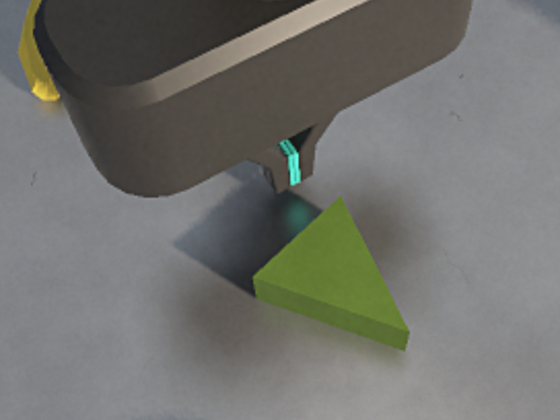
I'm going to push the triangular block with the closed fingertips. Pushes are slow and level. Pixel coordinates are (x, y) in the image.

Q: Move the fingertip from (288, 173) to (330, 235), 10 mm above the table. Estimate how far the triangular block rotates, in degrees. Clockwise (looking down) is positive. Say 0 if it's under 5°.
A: 16
